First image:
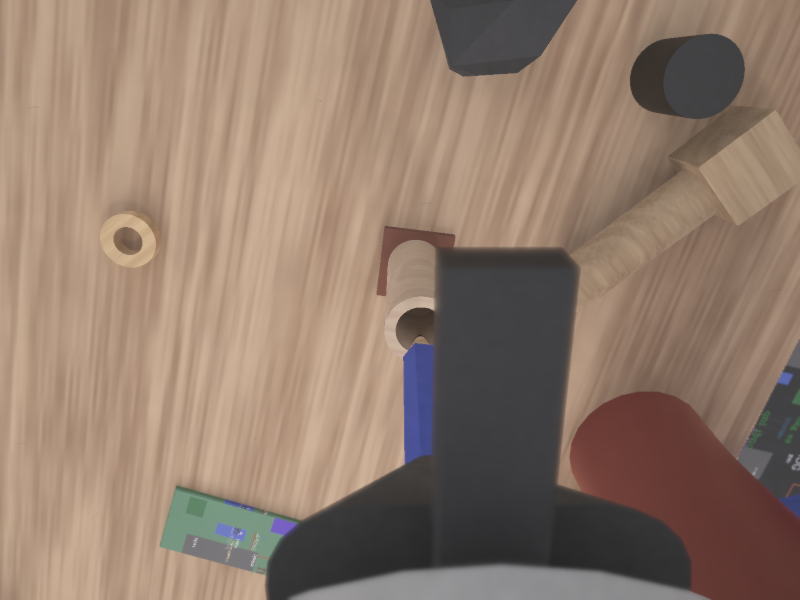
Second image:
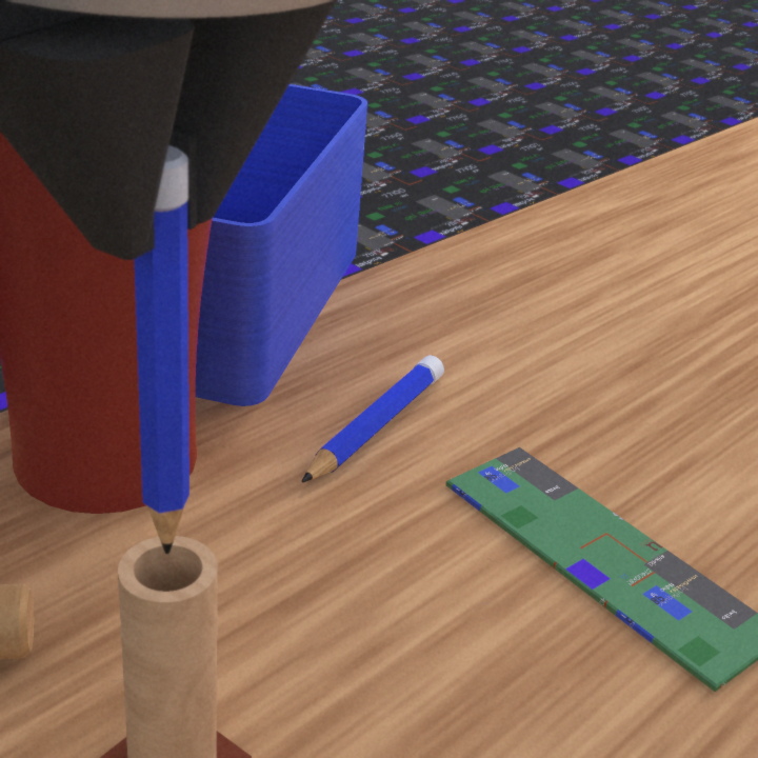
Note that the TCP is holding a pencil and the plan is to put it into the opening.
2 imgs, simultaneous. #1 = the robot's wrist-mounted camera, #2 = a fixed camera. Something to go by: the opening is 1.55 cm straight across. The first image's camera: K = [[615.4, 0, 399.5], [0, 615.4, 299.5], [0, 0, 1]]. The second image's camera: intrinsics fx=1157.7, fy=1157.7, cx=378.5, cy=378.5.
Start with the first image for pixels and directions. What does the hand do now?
It's lined up and straight, so slide it straight in.

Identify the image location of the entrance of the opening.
[420, 330]

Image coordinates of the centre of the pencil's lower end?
[420, 335]

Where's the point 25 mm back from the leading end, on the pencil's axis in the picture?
[422, 374]

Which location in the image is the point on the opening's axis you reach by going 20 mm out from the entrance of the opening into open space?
[423, 359]

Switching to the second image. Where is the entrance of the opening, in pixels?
[168, 567]

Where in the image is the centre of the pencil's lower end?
[167, 552]

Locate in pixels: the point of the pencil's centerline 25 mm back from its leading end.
[165, 463]

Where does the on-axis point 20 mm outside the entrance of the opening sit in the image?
[166, 498]

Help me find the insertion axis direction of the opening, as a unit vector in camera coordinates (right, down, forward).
[-0.08, 0.84, 0.54]

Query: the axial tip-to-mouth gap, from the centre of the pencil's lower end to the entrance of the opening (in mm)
5

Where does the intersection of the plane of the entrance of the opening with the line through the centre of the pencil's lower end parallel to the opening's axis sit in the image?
[167, 570]

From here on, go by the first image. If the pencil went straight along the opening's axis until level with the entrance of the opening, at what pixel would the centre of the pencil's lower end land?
[419, 328]
